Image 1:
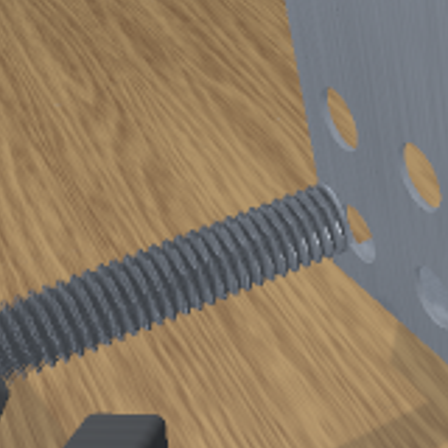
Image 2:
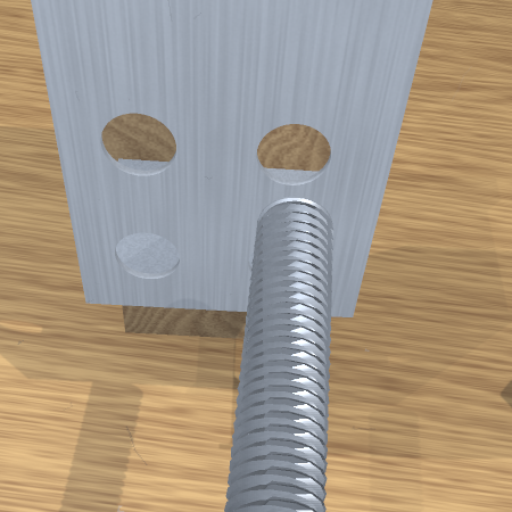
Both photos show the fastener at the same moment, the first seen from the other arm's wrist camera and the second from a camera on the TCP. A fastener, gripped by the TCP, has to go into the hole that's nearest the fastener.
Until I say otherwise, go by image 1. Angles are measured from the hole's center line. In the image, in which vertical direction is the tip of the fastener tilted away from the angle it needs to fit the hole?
Down

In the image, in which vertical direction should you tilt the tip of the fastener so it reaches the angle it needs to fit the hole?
Up

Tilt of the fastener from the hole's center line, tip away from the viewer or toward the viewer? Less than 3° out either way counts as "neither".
neither

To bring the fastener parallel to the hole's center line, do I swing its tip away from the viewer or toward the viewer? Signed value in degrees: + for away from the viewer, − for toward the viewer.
2
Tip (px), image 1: [334, 216]
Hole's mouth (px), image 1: [418, 177]
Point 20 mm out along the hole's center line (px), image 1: [356, 205]
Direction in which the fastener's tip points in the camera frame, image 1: [0.83, -0.34, 0.43]
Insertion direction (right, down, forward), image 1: [0.80, -0.40, 0.45]
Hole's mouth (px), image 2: [293, 155]
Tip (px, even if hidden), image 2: [295, 224]
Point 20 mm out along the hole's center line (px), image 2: [294, 206]
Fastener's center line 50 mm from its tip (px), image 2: [284, 379]
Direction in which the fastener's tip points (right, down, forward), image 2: [0.07, -0.81, 0.58]
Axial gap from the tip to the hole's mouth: 26.9 mm
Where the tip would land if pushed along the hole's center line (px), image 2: [294, 155]
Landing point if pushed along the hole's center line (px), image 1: [418, 177]
